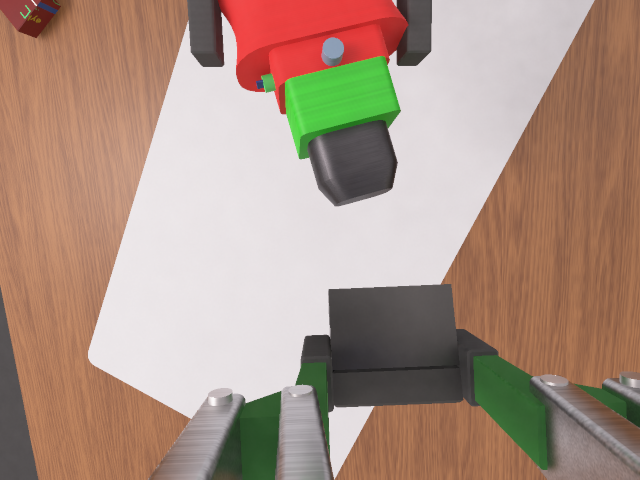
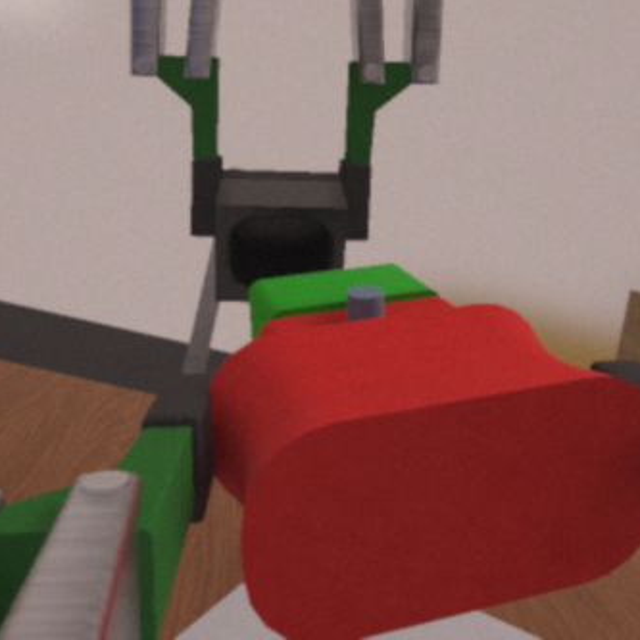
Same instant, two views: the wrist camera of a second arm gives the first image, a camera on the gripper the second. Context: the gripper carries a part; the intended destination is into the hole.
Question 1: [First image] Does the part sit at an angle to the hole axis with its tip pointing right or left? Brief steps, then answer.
Tip at [363, 197]
50 mm back along its center line: [320, 52]
If it were straight, that would be at [354, 60]
The difference has a component of 31.2 px left
At about 2.95 px/mm, that's 31.2 / 2.95 = 10.6 mm
Its back end leans asin(10.6 / 50) = 12° that way, so its tip points right
=> right
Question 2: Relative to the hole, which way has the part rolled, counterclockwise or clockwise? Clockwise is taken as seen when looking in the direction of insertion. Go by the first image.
counterclockwise
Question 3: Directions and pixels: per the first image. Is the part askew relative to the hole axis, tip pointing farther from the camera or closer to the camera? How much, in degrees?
farther, 11°
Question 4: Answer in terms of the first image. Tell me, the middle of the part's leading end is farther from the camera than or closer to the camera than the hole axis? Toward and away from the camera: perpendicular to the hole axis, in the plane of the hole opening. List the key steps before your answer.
The first image: tip at [363, 197], hole at [382, 289]
The second image: tip at [300, 305], hole at [280, 255]
Let g be the gap along the axis, d the offset away from the first image's camera, and s the offset to the right in the first image
s ≈ -4.1 mm
In the first image it looks 29.9 mm out along the axis: 1.0 g - 0.04 d = 29.9
In the second image it looks 11.1 mm out along the axis: 0.41 g + 0.9 d - 0.17 s = 11.1
Solving: g = 29.8 mm, d = -2.0 mm
=> closer
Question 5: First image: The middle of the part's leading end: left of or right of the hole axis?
left
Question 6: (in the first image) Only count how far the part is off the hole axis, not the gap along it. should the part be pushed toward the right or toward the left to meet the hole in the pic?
toward the right
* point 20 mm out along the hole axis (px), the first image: [378, 227]
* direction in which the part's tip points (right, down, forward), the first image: [0.28, 0.96, -0.03]
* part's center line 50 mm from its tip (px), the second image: [387, 409]
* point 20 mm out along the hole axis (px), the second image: [280, 290]
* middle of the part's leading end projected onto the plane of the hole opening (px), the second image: [296, 251]
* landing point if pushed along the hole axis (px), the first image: [369, 289]
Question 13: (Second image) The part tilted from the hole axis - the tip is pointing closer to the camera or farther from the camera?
farther
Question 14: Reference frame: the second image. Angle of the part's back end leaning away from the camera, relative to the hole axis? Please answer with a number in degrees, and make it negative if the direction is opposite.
-8
